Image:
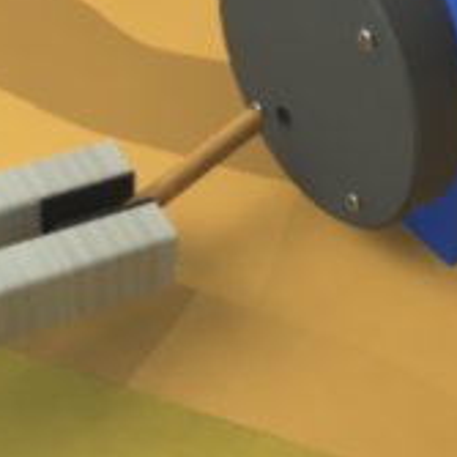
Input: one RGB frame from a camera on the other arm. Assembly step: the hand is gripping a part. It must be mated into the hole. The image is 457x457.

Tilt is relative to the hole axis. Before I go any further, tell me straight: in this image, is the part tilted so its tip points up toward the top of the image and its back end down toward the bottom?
Yes

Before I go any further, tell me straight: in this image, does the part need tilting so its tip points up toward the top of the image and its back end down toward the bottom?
No

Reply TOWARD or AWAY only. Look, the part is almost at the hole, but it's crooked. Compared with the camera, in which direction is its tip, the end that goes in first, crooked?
AWAY

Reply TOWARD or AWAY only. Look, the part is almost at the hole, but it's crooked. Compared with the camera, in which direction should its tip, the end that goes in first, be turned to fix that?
TOWARD

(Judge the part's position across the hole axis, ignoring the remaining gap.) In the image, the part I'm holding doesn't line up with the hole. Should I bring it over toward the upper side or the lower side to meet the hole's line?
lower

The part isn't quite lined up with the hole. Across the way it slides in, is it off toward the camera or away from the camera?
away
